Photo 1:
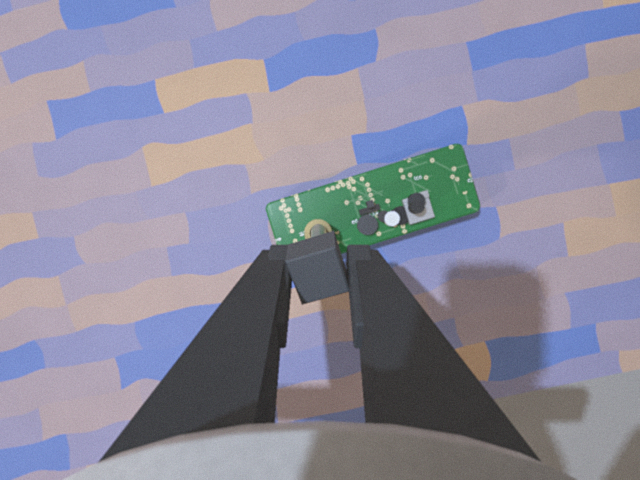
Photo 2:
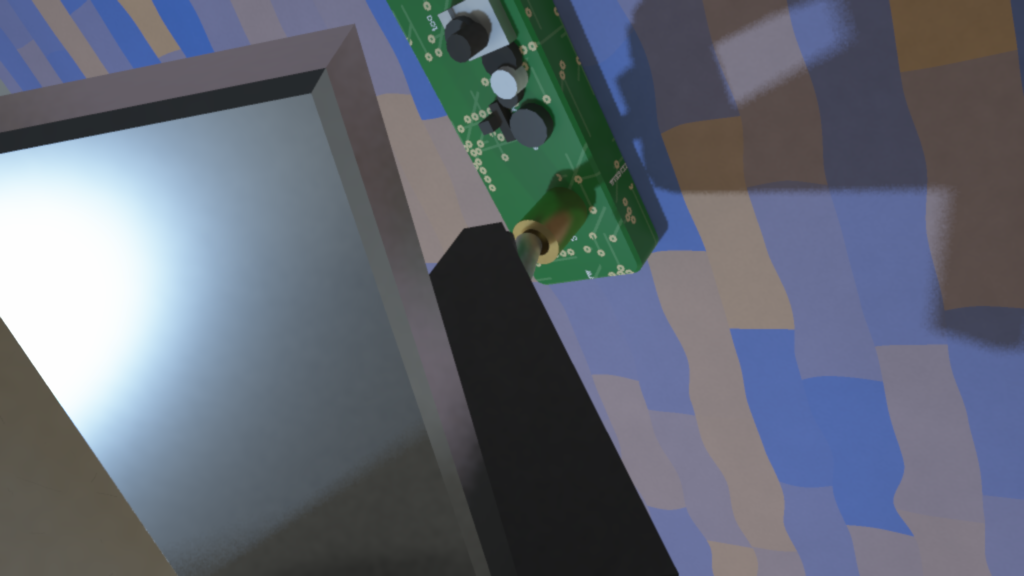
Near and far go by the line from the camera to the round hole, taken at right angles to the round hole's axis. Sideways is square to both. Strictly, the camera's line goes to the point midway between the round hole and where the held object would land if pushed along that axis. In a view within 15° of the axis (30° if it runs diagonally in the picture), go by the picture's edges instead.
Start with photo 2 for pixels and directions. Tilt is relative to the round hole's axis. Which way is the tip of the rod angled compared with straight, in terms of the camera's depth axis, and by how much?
Away from the camera, 14°

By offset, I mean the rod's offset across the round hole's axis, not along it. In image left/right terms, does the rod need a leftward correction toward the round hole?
No

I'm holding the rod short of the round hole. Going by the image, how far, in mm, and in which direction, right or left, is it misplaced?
1 mm, left

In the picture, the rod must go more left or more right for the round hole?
More right

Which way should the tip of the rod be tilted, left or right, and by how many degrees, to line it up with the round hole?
Right, 12 degrees

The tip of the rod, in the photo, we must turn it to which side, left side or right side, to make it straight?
right
